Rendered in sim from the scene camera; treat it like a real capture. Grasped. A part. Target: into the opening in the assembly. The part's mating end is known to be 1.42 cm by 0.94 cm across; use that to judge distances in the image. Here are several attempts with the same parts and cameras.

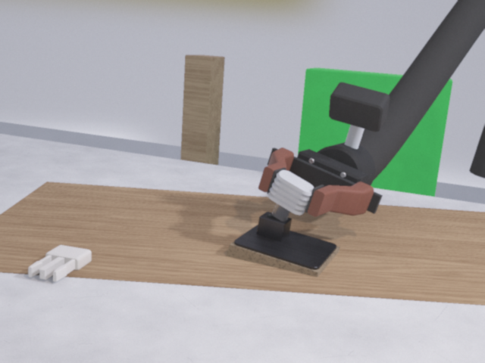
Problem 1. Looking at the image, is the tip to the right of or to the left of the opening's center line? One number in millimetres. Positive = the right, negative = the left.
2.9

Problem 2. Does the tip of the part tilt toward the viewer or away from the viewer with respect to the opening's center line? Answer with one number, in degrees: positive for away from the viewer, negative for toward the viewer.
16

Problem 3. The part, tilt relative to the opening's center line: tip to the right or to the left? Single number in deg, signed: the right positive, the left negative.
-13
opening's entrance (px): (275, 217)

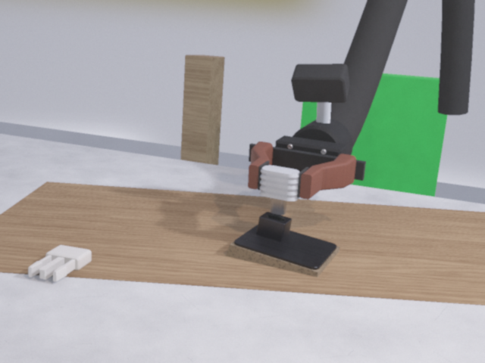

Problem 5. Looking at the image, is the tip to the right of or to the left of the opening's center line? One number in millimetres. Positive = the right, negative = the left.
1.0

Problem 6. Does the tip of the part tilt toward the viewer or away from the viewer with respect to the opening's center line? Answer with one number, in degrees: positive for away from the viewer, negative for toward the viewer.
4

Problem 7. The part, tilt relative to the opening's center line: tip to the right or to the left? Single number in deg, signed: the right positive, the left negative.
6
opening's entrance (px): (275, 217)

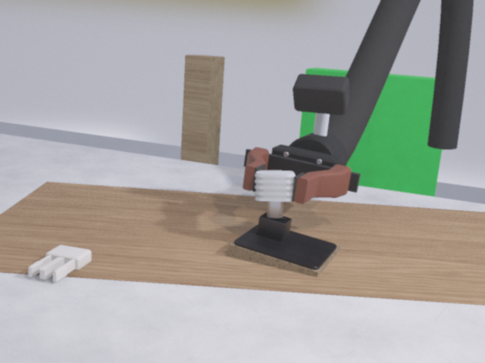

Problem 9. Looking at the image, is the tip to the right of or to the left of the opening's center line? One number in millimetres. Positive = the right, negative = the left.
-1.0

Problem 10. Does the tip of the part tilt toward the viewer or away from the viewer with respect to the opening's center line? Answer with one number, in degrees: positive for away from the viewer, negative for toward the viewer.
-3

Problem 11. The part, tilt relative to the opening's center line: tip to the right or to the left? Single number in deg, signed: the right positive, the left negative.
10
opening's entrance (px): (275, 217)

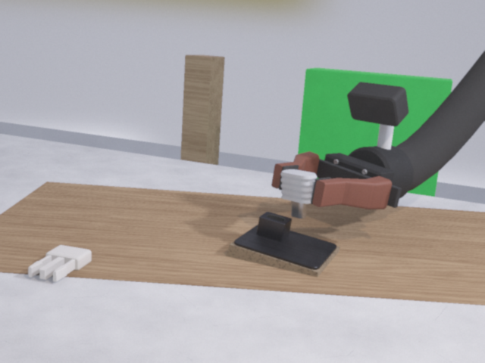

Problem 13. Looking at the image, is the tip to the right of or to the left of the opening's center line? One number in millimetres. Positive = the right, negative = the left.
19.7

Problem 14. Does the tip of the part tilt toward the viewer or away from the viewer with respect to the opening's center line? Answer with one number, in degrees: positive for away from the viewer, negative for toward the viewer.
-2

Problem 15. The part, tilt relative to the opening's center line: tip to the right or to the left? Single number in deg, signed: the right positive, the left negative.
11
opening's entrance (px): (275, 217)

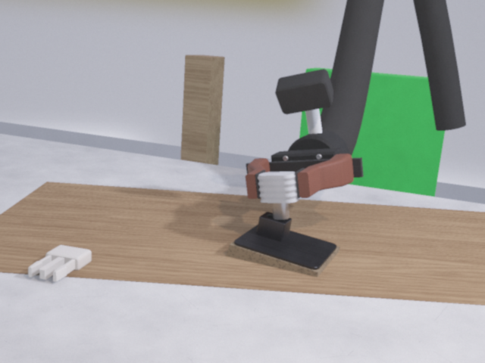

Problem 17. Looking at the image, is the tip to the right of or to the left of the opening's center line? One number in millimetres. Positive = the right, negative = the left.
5.0

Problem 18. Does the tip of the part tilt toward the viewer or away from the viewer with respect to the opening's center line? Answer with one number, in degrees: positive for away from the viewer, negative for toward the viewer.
-4

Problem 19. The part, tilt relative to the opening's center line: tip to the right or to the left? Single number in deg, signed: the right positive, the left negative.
16
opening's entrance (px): (275, 217)

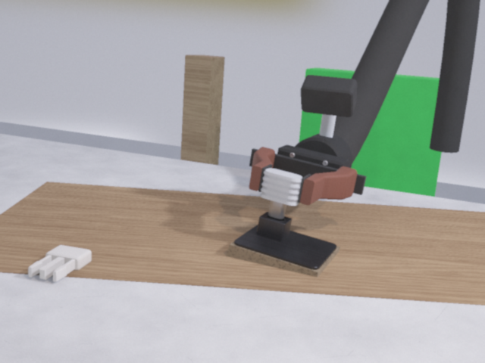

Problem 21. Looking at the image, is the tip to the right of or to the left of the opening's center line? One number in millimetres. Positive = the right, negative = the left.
0.0

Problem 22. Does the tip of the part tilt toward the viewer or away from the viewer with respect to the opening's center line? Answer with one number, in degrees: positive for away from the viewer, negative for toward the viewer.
0

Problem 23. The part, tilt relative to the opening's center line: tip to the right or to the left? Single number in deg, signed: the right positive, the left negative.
0
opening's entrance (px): (275, 217)

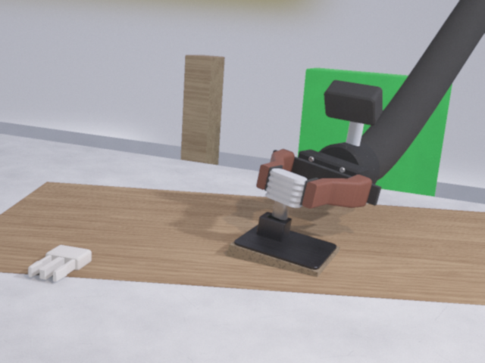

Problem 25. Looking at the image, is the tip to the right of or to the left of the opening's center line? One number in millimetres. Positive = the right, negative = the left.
3.1

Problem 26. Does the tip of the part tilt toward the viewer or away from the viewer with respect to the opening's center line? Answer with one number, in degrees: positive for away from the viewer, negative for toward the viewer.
0

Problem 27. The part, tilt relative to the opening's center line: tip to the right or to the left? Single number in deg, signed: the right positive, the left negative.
-3
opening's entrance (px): (275, 217)

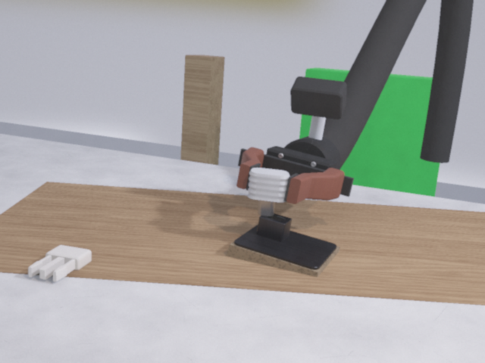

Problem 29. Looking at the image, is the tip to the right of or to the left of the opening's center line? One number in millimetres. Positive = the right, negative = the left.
-9.3

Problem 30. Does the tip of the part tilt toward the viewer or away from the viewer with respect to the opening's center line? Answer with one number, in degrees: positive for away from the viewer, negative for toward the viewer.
4

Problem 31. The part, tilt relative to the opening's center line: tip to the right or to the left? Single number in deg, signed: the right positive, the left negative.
4
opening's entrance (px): (275, 217)
